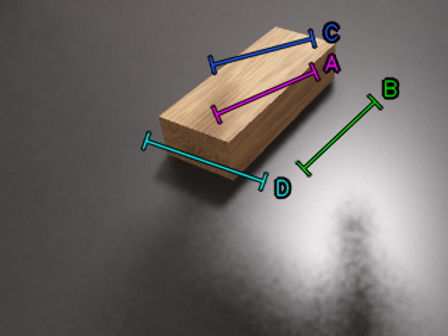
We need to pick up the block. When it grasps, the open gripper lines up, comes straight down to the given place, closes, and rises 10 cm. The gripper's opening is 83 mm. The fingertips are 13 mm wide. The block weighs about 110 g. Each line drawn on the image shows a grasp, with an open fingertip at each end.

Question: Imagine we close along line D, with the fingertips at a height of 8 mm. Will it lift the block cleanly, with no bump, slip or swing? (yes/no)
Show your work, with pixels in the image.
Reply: Open fingertips: (146, 140) and (263, 181)
Way in: clear.
The fingers overlap it by 21 mm from their tips.
Width at the pads: 49 mm
Once gripped, the pads press on it head-on.
Weight: about 110 g
Center of mass: (257, 94), 63 mm horizontally from the middle of where it's gripped
The pads can hold that.
Answer: yes
